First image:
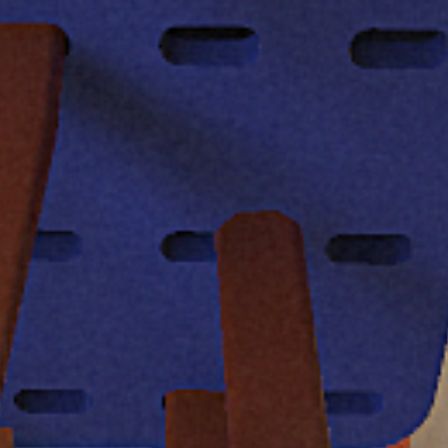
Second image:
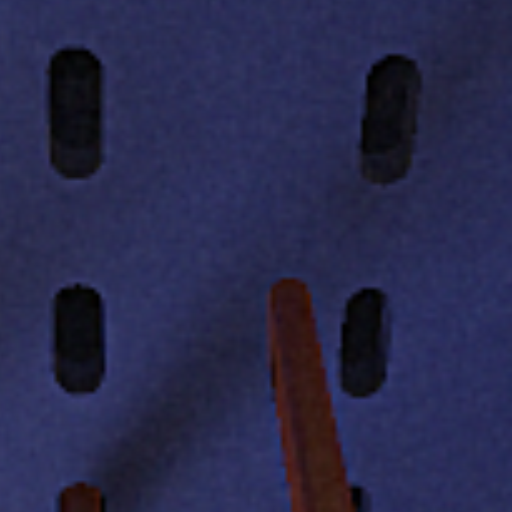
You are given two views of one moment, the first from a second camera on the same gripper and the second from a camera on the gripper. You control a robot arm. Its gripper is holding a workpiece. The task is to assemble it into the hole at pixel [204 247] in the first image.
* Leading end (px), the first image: (257, 219)
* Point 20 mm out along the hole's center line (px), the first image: (206, 323)
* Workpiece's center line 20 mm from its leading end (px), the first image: (265, 298)
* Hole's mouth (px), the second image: (365, 344)
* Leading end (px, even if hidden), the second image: (286, 315)
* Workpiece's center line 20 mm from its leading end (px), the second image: (302, 404)
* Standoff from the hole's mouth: 0.76 cm
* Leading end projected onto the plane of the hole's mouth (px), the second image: (281, 283)
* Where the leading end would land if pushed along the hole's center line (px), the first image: (255, 191)
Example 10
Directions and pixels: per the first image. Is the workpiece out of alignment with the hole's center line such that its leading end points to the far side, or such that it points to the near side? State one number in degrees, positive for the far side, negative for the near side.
0
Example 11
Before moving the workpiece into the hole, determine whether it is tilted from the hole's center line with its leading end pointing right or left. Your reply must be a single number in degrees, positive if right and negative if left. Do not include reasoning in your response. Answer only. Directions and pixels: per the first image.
-1
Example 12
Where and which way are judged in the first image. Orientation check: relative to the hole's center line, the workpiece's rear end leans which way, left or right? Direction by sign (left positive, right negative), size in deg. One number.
-1
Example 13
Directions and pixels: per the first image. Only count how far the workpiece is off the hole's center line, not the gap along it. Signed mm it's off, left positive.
-8.8 mm
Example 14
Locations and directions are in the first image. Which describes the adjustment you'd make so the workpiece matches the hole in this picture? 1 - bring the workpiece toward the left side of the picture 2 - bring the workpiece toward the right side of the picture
1
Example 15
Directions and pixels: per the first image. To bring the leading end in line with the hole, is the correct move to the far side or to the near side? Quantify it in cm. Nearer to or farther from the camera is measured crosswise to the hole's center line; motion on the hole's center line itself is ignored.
1.03 cm to the far side
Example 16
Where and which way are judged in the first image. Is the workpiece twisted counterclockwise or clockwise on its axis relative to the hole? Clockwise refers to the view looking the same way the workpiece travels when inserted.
Counterclockwise
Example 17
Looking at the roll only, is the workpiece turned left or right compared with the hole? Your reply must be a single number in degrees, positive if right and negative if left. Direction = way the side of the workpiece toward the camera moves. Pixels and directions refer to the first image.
-4
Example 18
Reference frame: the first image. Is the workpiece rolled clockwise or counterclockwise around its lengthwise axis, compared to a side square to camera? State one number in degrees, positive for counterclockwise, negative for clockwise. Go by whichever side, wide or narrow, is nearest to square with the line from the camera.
-4
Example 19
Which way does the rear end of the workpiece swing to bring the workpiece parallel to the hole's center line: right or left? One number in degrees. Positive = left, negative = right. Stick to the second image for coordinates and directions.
0
